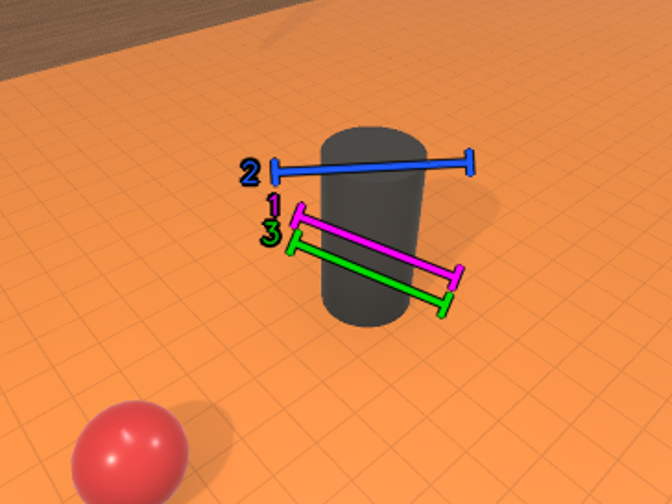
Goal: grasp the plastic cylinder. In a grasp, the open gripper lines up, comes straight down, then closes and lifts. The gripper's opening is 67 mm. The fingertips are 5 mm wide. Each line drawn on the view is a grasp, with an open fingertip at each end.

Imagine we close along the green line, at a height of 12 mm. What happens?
It's held firmly, and lifts cleanly.
